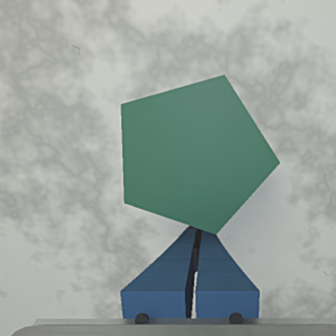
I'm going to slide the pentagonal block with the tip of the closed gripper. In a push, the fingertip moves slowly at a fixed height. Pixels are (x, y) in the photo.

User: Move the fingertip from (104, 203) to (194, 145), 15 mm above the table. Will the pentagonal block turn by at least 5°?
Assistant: No
